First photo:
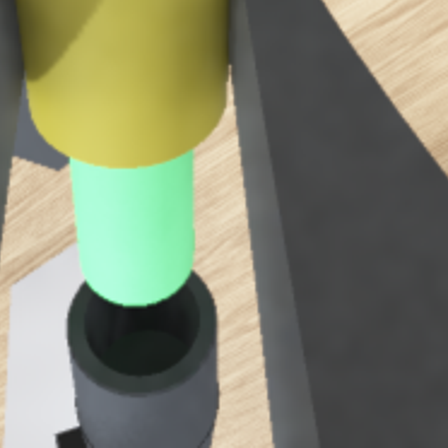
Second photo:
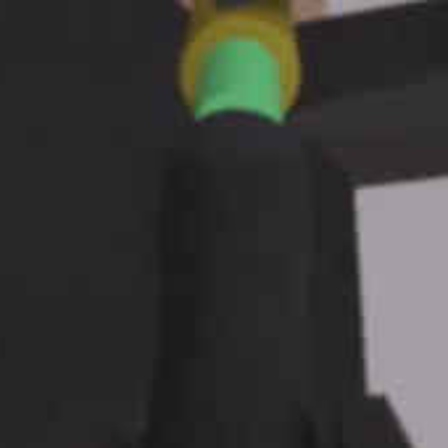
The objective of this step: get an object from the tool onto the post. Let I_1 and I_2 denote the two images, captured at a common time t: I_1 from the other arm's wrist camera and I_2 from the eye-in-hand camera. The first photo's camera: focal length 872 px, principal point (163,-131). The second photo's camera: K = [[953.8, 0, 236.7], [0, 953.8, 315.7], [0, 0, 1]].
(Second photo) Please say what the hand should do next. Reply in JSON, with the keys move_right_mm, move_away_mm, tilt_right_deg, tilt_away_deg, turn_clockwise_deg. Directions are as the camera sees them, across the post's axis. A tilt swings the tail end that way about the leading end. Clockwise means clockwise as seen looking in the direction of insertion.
{"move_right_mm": 0.1, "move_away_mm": -0.2, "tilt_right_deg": 0, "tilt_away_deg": -1, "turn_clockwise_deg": 0}

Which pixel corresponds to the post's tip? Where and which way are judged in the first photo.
(137,252)

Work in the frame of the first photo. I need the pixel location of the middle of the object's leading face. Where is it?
(141,318)

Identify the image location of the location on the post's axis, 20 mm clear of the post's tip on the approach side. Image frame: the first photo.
(142,358)

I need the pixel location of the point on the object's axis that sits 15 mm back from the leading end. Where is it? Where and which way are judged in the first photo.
(147,390)

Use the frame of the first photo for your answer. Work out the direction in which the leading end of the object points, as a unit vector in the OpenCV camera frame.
[-0.03, -0.87, -0.50]

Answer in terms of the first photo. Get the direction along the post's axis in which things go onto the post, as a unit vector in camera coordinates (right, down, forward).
[-0.02, -0.87, -0.50]

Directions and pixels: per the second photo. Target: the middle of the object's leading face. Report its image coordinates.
(235,172)

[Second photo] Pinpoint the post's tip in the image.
(237,135)

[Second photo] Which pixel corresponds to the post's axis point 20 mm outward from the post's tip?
(235,198)

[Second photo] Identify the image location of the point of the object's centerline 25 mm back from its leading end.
(233,273)

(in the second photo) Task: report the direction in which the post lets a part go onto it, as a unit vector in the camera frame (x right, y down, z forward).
[0.01, -0.55, 0.84]

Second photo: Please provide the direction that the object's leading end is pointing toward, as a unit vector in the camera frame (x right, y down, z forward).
[0.01, -0.56, 0.83]

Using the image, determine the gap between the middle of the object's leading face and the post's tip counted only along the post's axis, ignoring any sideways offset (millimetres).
12.2

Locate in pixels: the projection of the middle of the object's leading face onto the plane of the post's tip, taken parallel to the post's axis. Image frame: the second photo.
(236,136)

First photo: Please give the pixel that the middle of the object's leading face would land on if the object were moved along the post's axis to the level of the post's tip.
(138,250)

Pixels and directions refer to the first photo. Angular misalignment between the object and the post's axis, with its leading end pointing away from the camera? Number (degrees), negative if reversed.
0.0
